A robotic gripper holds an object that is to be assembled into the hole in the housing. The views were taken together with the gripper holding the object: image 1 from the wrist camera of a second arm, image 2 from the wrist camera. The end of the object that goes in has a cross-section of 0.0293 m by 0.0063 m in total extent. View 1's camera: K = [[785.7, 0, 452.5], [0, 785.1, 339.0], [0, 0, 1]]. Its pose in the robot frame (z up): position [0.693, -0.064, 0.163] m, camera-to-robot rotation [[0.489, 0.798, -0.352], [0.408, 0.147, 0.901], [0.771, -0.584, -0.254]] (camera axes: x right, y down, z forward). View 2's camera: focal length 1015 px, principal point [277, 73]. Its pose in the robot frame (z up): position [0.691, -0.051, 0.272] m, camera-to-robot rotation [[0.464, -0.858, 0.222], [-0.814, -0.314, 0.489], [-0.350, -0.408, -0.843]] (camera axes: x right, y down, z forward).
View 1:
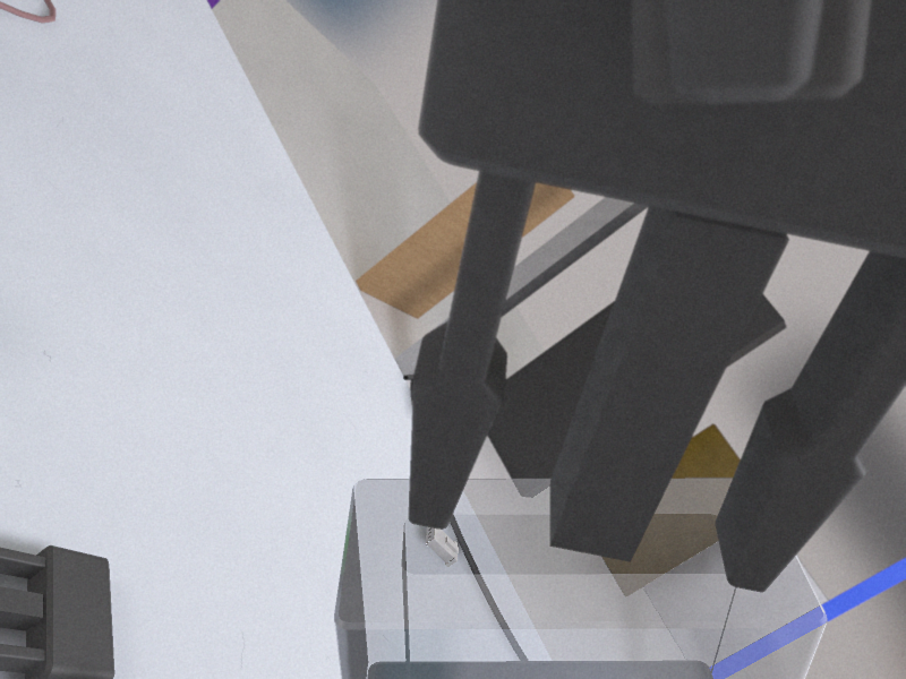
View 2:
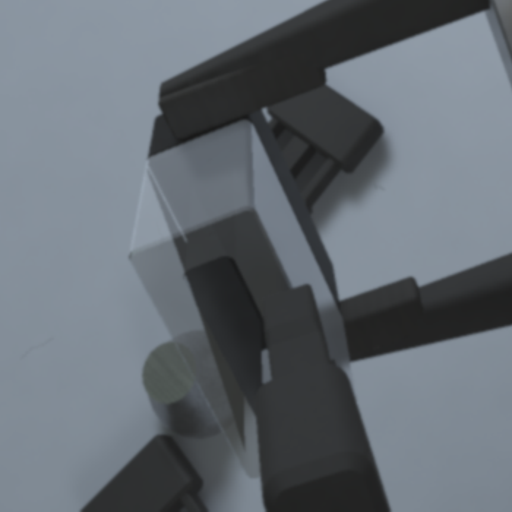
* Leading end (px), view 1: [586, 524]
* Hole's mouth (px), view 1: [568, 542]
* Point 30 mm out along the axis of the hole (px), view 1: [604, 242]
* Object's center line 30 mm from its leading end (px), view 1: [743, 151]
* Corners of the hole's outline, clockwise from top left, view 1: [404, 514], [722, 513], [747, 573], [400, 574]
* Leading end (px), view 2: [316, 385]
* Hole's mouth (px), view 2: [250, 351]
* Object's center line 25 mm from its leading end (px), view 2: [340, 502]
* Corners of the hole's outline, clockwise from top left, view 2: [179, 272], [231, 252], [316, 425], [269, 443]
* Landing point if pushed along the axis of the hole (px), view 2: [310, 334]
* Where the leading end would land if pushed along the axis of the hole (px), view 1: [574, 619]

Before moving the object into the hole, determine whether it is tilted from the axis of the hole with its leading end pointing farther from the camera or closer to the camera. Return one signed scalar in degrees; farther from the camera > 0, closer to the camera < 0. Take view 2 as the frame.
11

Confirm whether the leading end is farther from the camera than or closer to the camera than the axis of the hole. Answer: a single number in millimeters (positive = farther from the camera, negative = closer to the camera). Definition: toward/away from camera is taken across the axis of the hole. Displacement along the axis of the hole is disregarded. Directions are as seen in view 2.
-2.1

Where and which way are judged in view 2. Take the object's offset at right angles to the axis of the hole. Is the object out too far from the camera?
No

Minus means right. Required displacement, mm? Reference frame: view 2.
8.2 mm

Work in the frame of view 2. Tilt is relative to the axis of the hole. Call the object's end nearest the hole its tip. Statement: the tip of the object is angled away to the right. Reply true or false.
false

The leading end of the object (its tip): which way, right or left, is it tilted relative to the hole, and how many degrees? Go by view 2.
Left, 2°

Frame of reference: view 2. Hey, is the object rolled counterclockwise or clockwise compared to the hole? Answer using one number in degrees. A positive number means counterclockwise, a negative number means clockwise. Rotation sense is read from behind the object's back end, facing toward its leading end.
-6

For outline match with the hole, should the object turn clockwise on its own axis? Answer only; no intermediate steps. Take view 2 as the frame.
No
